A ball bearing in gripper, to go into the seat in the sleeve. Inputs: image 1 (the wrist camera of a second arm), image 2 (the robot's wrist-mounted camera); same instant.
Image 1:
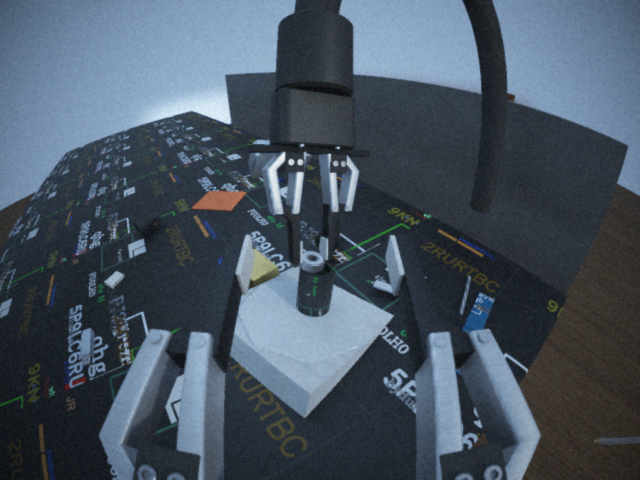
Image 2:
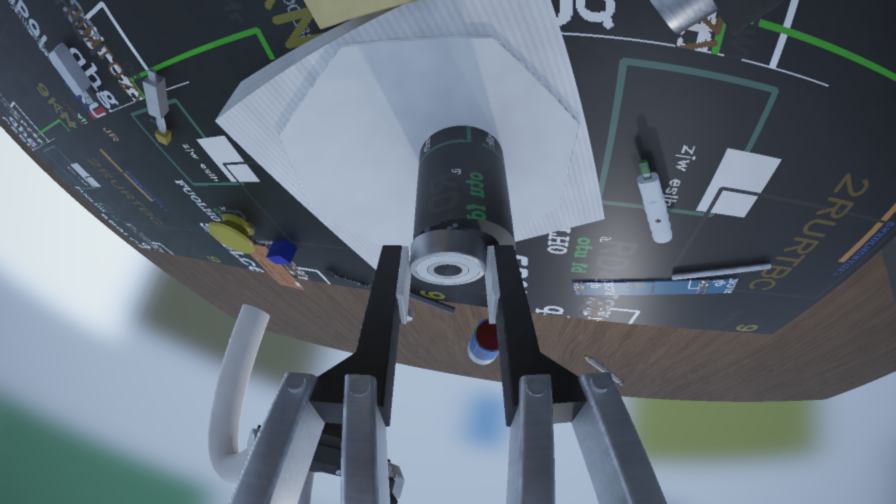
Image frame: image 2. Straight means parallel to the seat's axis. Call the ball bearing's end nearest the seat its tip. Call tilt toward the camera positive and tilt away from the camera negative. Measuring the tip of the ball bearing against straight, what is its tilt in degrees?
+7°
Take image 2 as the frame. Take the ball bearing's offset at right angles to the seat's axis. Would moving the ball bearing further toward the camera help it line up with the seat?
No
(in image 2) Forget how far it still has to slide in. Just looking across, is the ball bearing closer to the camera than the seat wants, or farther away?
closer
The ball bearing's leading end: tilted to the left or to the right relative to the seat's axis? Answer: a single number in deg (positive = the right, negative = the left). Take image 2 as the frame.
0
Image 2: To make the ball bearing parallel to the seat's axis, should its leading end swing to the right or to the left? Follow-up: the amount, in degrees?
0 deg
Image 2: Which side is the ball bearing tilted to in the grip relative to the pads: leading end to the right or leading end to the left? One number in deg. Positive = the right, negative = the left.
0
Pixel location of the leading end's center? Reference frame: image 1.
(311, 264)
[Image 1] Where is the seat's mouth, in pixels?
(317, 268)
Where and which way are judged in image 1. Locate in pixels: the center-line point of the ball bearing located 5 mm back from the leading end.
(312, 260)
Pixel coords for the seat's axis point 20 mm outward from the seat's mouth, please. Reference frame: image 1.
(320, 249)
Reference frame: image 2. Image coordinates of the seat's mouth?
(464, 251)
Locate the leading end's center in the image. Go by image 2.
(448, 248)
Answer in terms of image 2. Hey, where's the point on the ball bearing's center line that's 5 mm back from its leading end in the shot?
(448, 262)
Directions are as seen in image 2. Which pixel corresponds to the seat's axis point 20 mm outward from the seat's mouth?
(465, 305)
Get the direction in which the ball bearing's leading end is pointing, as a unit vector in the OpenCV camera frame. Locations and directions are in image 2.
[0.01, -0.89, 0.46]
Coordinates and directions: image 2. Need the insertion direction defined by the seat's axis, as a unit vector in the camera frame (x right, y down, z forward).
[0.00, -0.83, 0.56]
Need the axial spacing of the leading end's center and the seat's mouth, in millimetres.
2
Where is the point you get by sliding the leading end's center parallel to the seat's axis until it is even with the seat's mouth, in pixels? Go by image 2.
(448, 243)
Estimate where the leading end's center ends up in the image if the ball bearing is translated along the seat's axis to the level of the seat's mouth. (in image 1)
(311, 266)
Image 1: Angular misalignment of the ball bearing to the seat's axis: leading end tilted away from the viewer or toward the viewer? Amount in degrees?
6 deg away
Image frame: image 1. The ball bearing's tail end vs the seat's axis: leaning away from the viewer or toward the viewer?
Toward
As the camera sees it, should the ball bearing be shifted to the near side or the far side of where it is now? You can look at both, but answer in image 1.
the near side
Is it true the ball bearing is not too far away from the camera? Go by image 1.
No
